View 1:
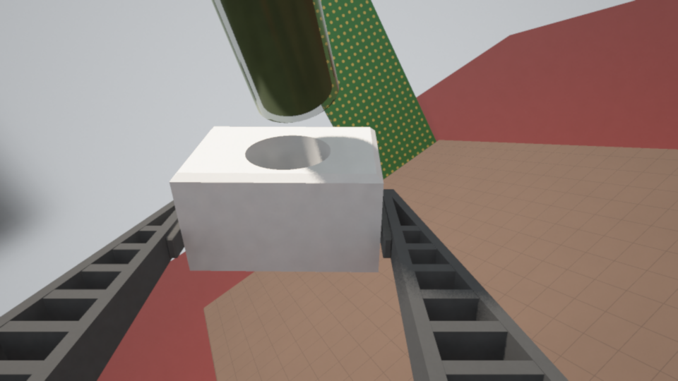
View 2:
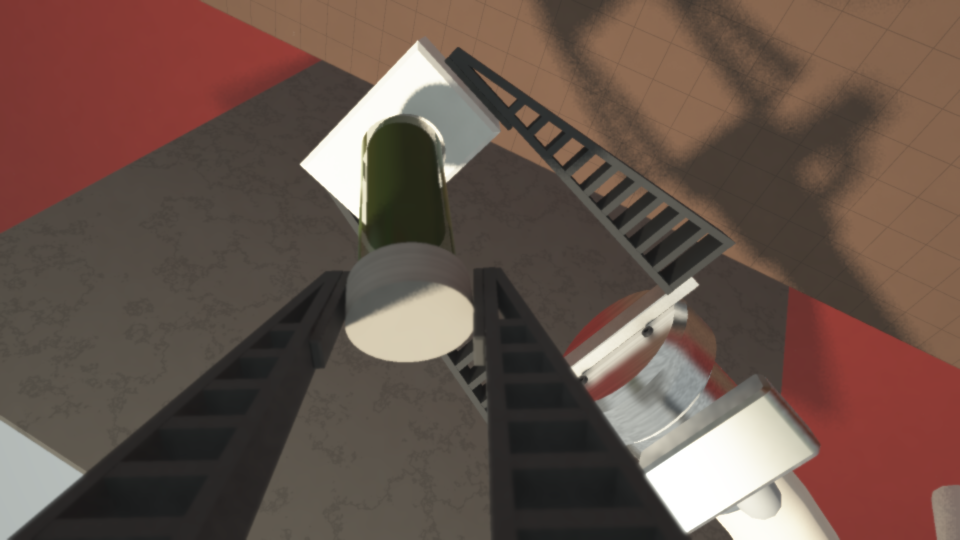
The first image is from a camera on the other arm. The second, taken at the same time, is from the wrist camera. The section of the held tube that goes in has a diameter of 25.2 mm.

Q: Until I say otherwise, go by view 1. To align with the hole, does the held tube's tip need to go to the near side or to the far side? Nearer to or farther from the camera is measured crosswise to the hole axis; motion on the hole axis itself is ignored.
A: Near side

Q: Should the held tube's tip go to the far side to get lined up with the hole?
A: No

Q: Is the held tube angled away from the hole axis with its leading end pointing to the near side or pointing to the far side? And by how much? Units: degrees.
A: 20° to the far side

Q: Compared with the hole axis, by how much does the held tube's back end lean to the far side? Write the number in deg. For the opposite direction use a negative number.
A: -20

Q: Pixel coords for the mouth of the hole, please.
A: (288,151)

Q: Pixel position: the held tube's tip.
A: (298,97)

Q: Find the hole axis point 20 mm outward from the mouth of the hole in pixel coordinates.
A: (283,86)

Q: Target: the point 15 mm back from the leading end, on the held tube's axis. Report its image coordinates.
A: (284,52)

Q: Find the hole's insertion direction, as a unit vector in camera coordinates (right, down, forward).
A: [0.00, 0.87, 0.49]

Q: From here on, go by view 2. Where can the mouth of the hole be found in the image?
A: (407,152)

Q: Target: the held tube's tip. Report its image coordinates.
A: (401,148)

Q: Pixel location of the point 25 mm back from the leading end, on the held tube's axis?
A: (404,199)

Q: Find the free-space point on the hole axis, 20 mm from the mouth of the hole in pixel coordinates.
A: (400,167)

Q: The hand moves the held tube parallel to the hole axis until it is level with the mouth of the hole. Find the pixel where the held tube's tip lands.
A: (406,138)

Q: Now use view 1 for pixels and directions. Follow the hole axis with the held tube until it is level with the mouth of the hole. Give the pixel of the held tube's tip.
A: (300,146)
